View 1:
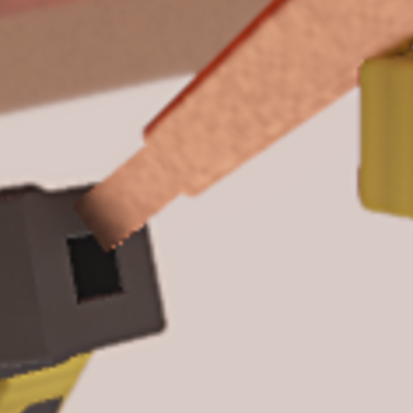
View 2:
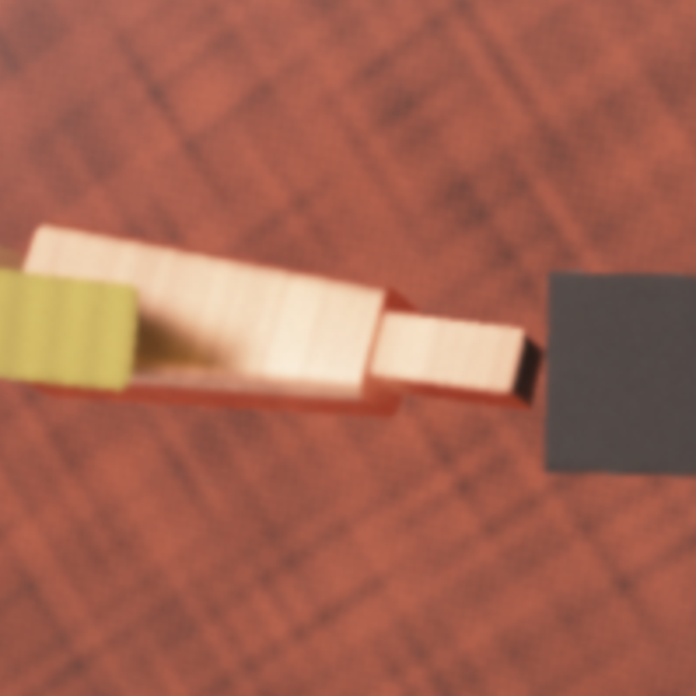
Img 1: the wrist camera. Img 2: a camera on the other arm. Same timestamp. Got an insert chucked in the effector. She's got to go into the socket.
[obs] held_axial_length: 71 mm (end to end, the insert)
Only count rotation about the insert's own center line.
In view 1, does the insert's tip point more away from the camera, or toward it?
away
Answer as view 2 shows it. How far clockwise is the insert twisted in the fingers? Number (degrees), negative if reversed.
+13
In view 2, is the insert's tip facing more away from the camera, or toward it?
toward
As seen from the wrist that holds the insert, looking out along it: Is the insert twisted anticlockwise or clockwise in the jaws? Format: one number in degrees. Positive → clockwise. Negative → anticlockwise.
-13
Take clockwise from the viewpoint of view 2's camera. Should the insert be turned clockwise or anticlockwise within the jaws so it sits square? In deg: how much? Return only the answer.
13° anticlockwise
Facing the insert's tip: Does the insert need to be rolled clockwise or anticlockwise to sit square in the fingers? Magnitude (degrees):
13° anticlockwise
